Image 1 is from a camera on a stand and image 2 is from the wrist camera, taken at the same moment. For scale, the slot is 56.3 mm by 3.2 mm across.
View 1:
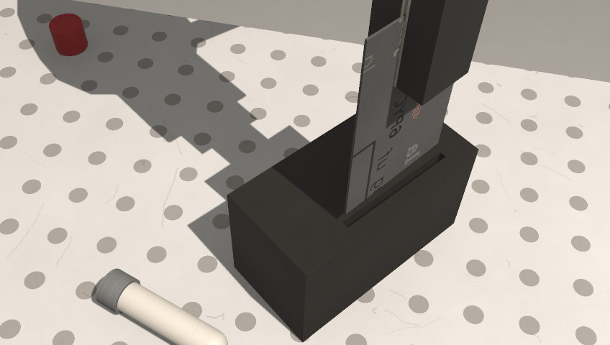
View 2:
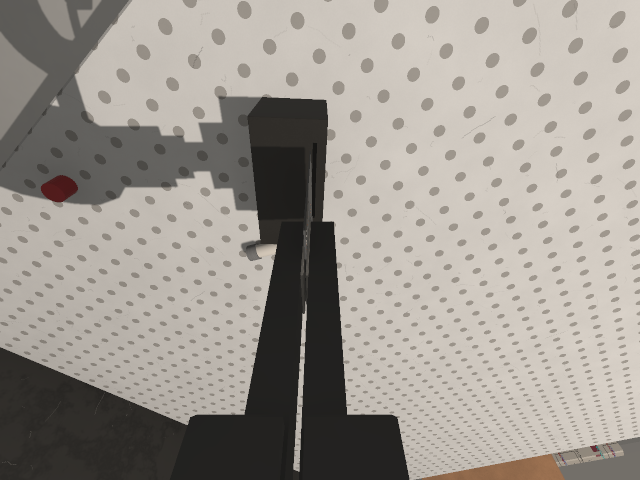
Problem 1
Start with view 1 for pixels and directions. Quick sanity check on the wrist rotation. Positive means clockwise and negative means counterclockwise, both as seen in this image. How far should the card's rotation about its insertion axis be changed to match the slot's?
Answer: 2°
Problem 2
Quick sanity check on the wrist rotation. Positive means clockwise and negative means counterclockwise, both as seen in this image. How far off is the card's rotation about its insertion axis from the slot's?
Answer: -2°
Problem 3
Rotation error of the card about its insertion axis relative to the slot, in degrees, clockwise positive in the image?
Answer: -2
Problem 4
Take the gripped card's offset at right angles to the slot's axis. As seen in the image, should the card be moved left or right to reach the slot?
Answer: Right
